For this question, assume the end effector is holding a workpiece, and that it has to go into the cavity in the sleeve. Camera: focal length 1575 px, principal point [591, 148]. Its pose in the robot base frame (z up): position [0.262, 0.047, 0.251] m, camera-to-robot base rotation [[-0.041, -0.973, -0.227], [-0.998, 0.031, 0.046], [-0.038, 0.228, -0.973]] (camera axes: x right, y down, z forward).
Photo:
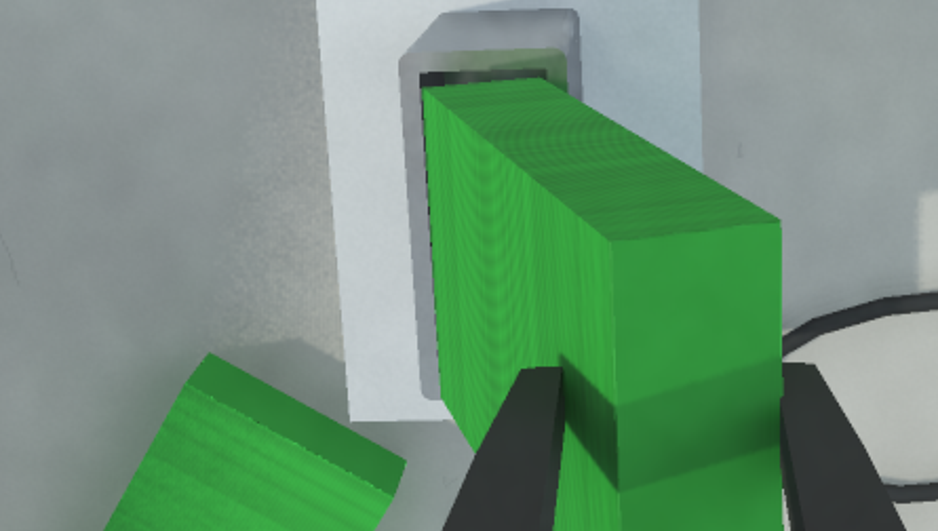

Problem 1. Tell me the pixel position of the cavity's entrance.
[491, 229]
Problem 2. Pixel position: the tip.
[489, 239]
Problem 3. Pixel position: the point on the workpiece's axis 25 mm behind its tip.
[546, 299]
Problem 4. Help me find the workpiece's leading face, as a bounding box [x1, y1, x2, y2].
[422, 77, 552, 397]
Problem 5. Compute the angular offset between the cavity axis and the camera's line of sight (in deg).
17.1
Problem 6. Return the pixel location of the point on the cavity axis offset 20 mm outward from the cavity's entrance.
[473, 279]
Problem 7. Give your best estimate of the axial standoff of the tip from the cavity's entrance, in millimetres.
3.6
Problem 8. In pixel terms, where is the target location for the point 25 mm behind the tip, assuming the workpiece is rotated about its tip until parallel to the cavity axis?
[465, 306]
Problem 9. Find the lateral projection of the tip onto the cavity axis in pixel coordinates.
[488, 237]
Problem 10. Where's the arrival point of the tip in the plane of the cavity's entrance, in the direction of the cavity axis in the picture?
[492, 230]
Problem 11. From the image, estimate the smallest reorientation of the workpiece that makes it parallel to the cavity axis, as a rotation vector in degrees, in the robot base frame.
[-20, 0, 0]
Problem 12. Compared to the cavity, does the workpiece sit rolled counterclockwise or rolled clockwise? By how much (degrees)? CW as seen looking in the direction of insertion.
0.4° clockwise
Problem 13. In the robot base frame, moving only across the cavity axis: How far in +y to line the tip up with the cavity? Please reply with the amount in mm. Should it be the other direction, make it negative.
+0.1
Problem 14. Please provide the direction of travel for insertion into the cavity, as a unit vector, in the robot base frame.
[0.00, 0.00, -1.00]
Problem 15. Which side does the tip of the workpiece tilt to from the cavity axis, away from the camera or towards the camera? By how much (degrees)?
7.8° away
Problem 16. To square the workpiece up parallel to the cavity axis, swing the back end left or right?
left
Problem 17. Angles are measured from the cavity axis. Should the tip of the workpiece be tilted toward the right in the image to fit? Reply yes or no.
yes
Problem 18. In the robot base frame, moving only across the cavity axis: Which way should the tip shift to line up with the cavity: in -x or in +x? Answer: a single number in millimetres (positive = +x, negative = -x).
+0.2
